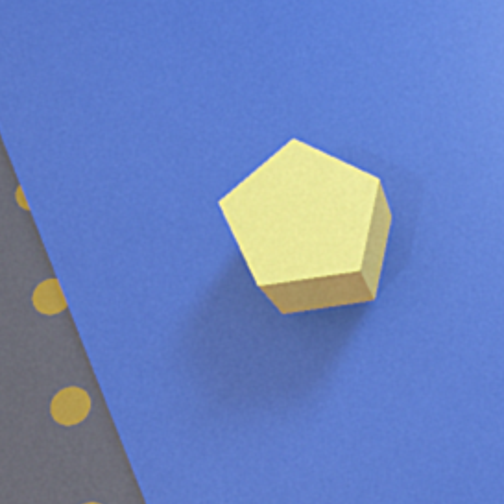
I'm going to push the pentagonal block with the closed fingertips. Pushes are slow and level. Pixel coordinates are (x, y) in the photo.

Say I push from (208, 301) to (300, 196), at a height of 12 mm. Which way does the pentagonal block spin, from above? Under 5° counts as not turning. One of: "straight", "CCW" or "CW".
CW
